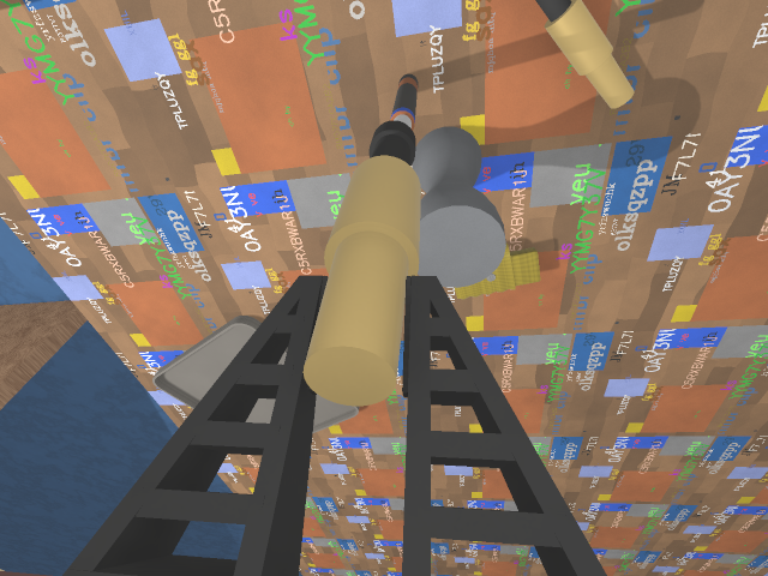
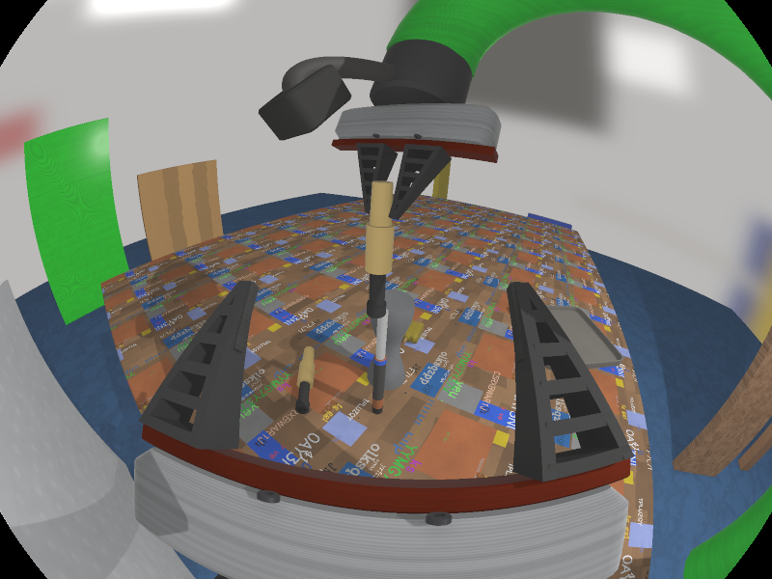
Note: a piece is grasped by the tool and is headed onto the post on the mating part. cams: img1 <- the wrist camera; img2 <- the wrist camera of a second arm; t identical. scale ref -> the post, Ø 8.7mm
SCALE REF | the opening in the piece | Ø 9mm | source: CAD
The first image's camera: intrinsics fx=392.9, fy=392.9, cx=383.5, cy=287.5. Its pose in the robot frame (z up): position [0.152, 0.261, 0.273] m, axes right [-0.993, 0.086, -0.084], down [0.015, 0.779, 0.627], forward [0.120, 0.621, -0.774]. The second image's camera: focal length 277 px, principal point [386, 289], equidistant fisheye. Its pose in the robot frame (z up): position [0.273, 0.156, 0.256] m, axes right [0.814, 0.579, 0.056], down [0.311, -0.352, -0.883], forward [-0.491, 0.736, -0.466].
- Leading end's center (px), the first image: [394, 142]
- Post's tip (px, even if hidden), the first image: [395, 166]
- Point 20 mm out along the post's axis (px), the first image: [391, 190]
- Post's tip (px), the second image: [383, 310]
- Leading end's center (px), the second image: [376, 313]
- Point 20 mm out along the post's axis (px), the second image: [384, 289]
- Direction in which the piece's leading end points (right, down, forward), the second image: [-0.06, 0.88, 0.47]
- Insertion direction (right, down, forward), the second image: [-0.06, 0.88, 0.47]
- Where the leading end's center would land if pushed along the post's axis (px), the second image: [376, 315]
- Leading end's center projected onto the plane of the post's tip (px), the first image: [394, 141]
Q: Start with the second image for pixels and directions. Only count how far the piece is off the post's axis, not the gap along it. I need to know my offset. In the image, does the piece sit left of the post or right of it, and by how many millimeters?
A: Left of it, 5.5 mm
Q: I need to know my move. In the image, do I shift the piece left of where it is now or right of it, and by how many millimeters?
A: Right of it, 5.5 mm
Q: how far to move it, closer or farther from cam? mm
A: farther, 7.4 mm
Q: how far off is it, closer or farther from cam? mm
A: closer, 7.4 mm
